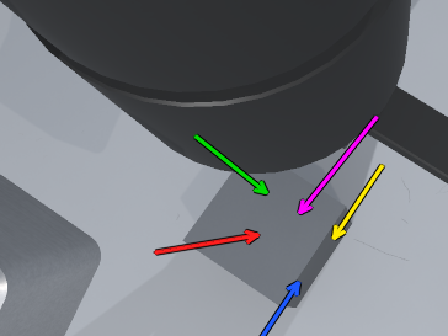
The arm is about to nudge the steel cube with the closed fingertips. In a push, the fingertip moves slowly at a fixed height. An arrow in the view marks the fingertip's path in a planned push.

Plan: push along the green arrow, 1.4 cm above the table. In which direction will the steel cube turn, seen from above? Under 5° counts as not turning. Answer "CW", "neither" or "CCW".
CW
